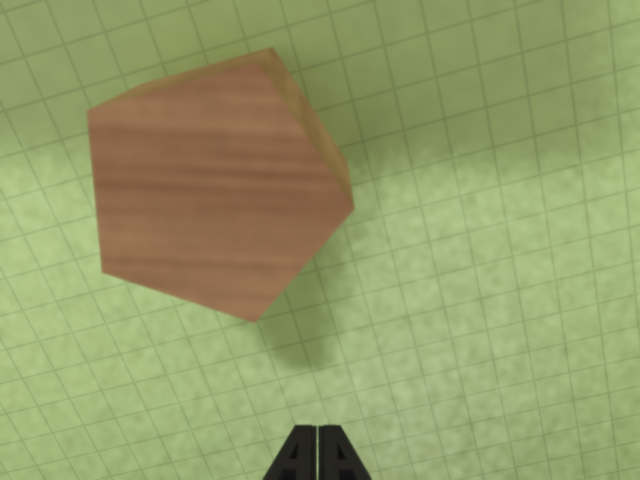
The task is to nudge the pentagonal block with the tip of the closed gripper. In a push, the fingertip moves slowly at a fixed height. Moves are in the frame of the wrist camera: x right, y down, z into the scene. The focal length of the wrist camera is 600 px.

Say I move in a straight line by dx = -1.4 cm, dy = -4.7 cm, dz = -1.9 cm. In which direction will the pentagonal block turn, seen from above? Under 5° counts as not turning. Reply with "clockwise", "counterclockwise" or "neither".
neither
